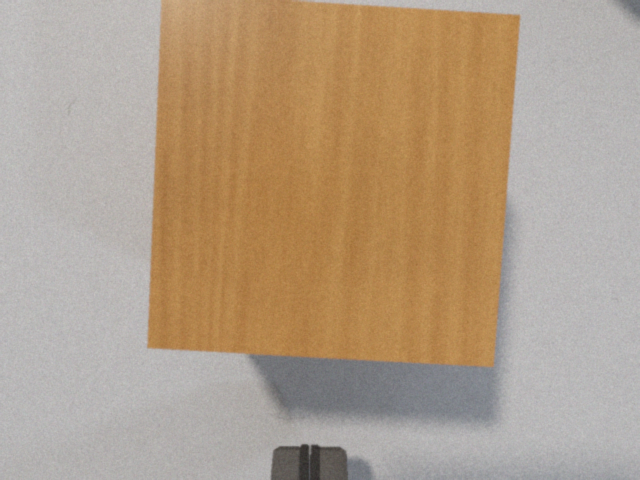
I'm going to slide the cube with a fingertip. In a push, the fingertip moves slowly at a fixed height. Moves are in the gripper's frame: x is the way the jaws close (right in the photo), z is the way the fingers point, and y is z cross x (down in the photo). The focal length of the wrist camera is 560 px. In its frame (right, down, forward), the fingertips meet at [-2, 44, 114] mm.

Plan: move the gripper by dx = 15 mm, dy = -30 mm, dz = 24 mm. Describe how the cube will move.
It slides, and turns counterclockwise by about 15° (seen from above).
